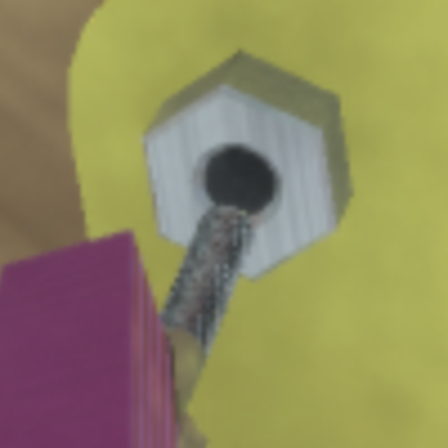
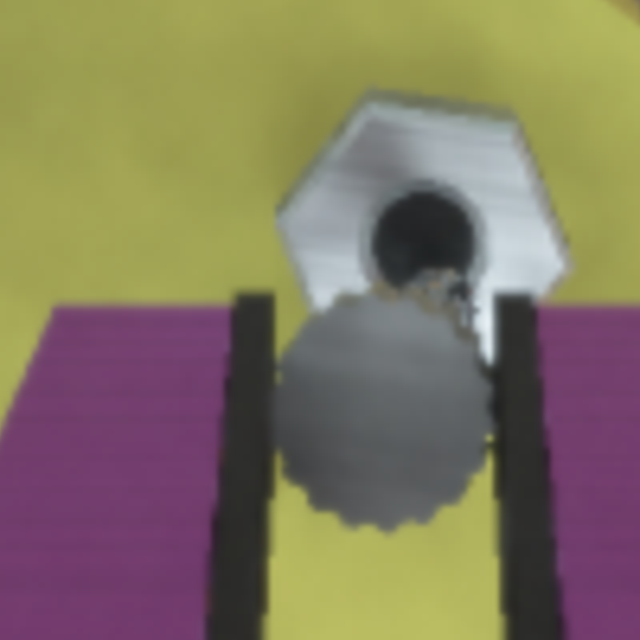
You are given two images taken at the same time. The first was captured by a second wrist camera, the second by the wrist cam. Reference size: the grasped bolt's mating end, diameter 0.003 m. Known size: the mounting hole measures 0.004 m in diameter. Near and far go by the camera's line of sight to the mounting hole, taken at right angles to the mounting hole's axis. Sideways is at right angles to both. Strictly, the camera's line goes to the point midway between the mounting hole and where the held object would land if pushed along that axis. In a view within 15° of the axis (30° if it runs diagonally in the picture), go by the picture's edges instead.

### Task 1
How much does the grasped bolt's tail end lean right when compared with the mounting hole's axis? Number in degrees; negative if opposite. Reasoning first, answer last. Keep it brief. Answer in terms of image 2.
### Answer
Tip at (439, 308)
20 mm back along its center line: (385, 404)
If it were straight, that would be at (448, 423)
The difference has a component of 63.4 px left
At about 31.74 px/mm, that's 63.4 / 31.74 = 2.0 mm
Its tail end leans asin(2.0 / 20) = 6° that way, so its tip points right
Final answer: -6
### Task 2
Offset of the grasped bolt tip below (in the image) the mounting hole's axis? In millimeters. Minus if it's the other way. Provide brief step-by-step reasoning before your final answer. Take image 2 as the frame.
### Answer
Tip at (439, 308), mounting hole at (424, 247)
Gap along the axis ≈ 6.4 mm
Pushed straight in, it lands at (437, 277)
Its miss has a component of 30.1 px down in the image
Scale that way ≈ 26.65 px/mm
Offset = 30.1 / 26.65 = 1.1 mm
Final answer: 1.1
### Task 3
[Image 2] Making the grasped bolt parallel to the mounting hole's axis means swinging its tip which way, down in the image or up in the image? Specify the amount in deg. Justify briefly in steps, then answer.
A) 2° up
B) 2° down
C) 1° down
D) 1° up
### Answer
Tip at (439, 308)
20 mm back along its center line: (385, 404)
If it were straight, that would be at (448, 423)
The difference has a component of 18.4 px up in the image
At about 32.51 px/mm, that's 18.4 / 32.51 = 0.6 mm
Its tail end leans asin(0.6 / 20) = 2° that way, so its tip points down in the image
Final answer: A
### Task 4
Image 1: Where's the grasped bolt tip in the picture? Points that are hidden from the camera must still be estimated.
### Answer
(227, 228)
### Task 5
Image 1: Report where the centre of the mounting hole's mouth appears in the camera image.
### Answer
(237, 186)
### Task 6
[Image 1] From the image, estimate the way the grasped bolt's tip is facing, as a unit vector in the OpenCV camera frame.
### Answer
[0.25, -0.34, 0.90]
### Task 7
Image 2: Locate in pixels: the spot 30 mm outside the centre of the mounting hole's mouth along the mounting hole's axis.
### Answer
(434, 410)
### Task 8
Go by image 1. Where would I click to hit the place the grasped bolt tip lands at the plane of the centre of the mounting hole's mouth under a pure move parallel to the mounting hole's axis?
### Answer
(254, 175)
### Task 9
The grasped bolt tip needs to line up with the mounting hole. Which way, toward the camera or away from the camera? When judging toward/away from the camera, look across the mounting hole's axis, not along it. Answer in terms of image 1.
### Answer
away
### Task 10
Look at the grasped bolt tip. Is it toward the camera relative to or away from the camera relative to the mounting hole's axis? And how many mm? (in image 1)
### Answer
toward, 1.1 mm
